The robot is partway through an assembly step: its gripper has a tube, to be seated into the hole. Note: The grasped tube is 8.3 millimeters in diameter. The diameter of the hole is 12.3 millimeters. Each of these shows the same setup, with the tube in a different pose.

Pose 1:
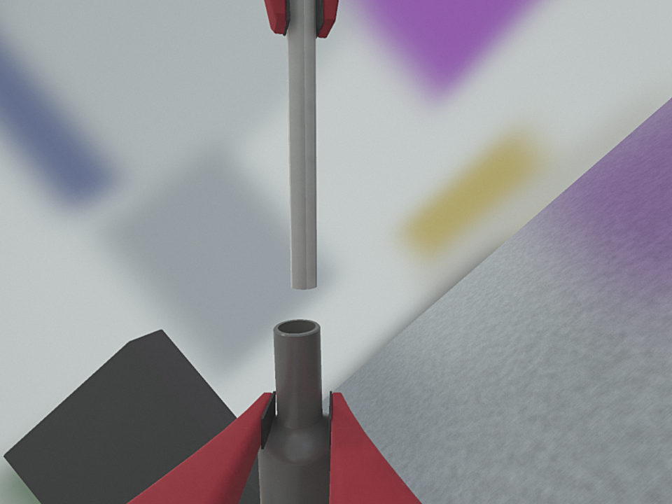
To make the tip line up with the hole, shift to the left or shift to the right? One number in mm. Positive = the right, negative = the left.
-2.7
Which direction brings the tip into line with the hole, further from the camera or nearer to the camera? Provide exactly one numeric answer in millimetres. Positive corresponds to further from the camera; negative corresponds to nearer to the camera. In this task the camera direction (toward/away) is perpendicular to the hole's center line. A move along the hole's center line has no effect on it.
1.1
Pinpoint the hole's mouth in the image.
x=296, y=326
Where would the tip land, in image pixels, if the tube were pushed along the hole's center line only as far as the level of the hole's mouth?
x=305, y=327
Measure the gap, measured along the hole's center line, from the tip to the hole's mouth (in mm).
13.6

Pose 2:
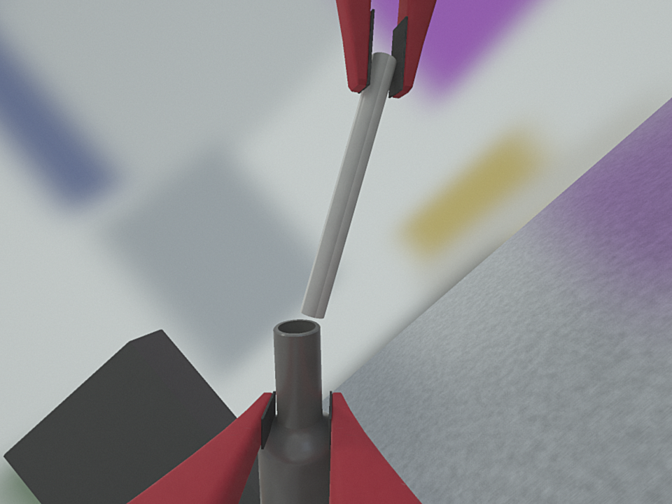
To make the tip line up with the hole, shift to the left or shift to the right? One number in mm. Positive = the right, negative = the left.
-5.1
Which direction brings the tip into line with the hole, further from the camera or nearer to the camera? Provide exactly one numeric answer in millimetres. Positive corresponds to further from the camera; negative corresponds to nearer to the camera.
-1.6
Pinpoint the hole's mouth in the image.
x=296, y=326
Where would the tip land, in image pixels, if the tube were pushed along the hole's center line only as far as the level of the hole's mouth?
x=312, y=324
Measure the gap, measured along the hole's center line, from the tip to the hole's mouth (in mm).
3.4

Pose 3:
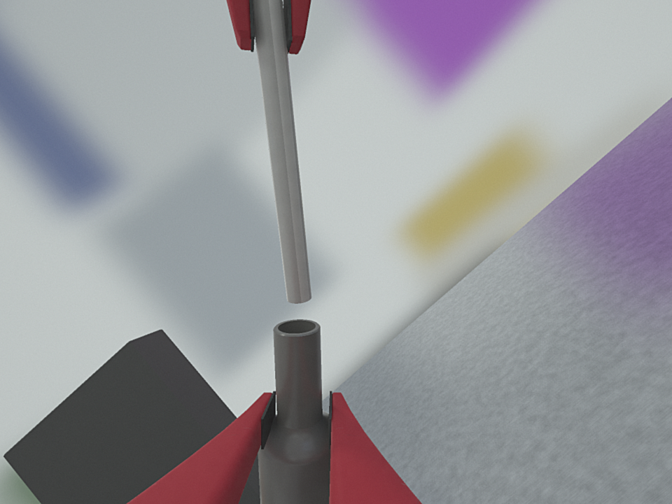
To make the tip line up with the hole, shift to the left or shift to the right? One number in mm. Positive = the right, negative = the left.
-1.1
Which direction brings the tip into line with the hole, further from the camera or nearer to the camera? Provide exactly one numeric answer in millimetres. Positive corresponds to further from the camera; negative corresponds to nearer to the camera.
-4.1
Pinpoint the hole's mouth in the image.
x=296, y=326
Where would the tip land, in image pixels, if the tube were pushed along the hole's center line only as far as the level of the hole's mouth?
x=300, y=322
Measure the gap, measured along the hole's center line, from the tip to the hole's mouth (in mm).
8.3

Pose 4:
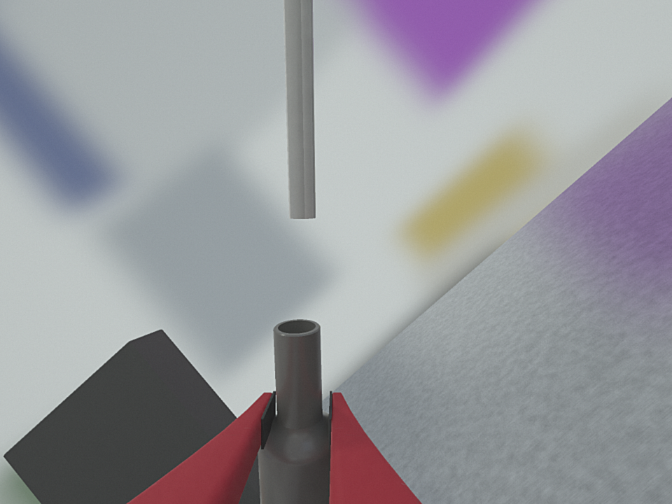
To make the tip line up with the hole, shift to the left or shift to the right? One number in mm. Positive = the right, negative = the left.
-2.8
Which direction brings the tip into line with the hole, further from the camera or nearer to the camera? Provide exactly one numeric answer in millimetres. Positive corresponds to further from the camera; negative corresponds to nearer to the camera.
0.6
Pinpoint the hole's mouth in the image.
x=296, y=326
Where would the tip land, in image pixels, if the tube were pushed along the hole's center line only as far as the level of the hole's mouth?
x=305, y=326
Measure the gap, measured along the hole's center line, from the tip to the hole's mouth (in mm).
35.2

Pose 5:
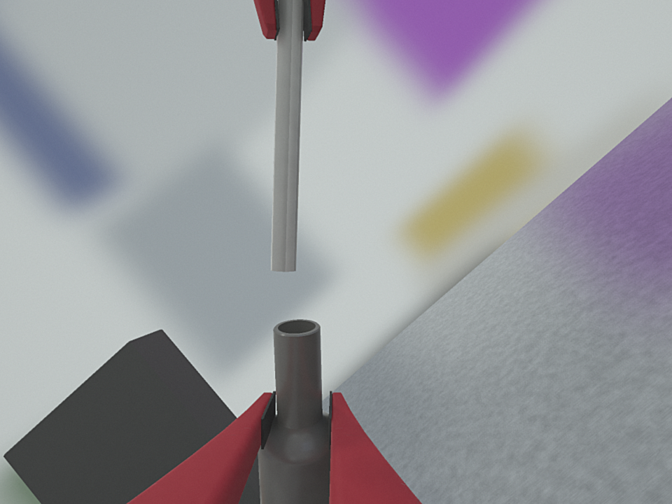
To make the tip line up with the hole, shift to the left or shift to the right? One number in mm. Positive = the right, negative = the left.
3.7
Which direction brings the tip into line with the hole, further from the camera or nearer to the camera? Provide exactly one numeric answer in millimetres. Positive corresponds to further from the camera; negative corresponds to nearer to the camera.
-4.4
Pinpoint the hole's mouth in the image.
x=296, y=326
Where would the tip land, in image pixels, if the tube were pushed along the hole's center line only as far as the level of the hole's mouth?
x=285, y=322
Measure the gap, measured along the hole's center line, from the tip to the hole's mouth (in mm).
17.9
